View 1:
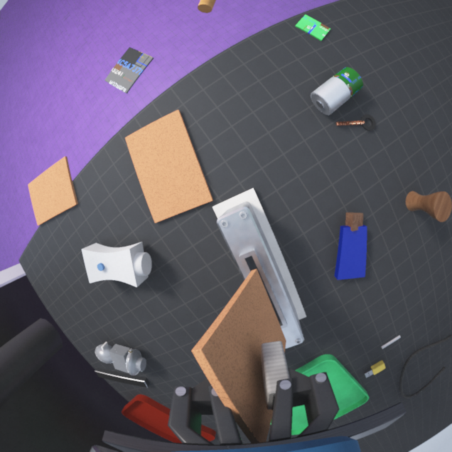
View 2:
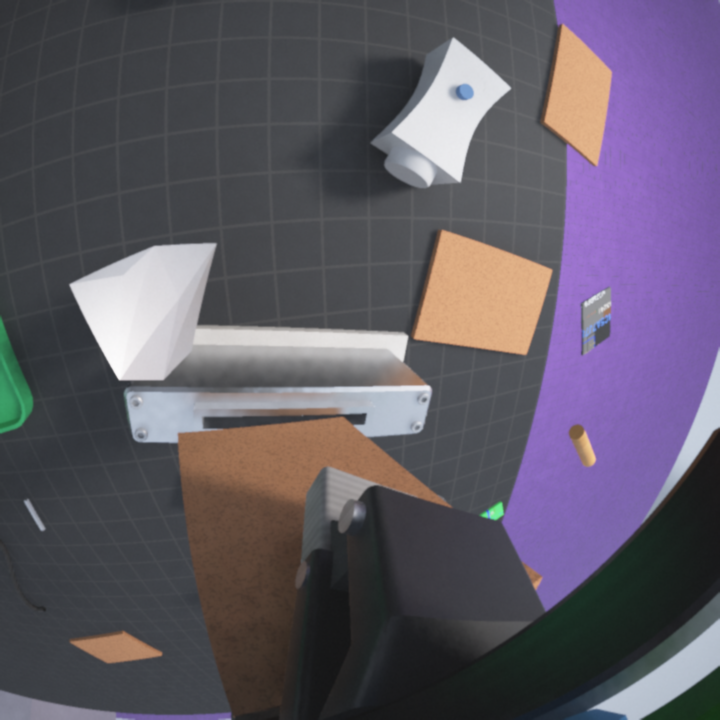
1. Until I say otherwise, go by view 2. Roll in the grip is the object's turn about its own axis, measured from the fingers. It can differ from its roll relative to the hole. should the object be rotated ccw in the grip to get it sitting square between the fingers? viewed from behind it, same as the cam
no

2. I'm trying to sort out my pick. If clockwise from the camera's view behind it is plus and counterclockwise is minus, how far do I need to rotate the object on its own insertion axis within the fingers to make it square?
18°

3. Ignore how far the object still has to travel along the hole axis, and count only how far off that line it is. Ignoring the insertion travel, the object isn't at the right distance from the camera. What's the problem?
It's too close to the camera.

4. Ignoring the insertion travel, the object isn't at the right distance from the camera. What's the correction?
Move it farther from the camera.

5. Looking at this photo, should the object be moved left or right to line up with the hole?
It should be moved right.

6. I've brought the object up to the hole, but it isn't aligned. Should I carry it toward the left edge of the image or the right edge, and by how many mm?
The right edge, 9.0 mm

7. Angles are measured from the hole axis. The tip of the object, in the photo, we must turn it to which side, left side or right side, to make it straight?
right

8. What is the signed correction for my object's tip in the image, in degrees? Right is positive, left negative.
10°

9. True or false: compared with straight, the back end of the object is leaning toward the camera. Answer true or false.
true

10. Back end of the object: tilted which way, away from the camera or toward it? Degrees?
Toward the camera, 6°

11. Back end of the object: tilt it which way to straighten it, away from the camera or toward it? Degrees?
Away from the camera, 6°
